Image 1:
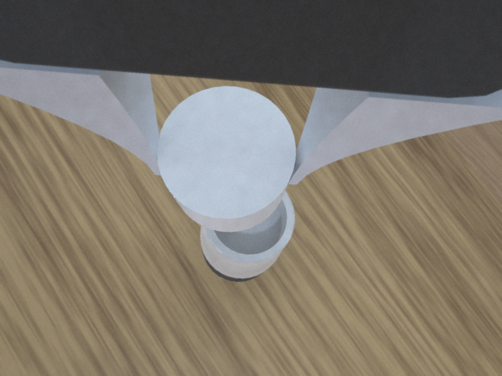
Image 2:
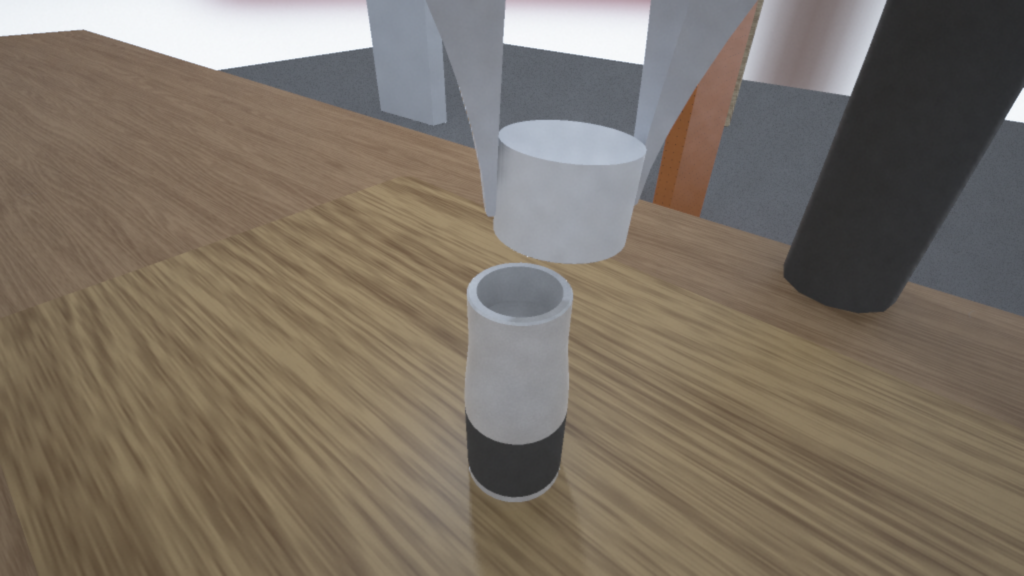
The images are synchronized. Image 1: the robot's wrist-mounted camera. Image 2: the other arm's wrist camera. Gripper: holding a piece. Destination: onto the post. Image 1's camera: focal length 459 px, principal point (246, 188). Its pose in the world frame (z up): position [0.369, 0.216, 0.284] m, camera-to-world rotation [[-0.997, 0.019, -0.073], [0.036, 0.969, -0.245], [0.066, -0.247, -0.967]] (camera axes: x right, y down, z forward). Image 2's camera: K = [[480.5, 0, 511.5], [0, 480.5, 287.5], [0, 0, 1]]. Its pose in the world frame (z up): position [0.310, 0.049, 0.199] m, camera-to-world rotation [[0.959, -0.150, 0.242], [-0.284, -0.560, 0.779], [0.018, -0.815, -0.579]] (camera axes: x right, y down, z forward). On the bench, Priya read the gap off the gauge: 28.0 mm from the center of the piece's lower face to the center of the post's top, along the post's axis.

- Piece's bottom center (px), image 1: (229, 174)
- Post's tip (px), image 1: (249, 216)
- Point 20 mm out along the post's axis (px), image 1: (253, 206)
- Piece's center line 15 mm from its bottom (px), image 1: (227, 162)
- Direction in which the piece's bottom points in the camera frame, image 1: [-0.01, 0.23, 0.97]
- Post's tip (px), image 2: (520, 290)
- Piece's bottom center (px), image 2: (559, 230)
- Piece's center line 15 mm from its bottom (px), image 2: (565, 185)
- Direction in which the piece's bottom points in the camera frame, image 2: [-0.07, 0.83, 0.55]
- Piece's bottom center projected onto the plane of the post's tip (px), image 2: (553, 302)
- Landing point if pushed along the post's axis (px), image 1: (227, 193)
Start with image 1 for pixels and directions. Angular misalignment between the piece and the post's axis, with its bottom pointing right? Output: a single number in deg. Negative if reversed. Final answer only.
3
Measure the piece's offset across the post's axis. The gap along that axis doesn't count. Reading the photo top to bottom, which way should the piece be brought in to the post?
Toward the bottom
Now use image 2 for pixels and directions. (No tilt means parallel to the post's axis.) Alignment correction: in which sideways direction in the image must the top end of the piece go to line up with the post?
Left
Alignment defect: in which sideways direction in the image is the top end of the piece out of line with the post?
Right
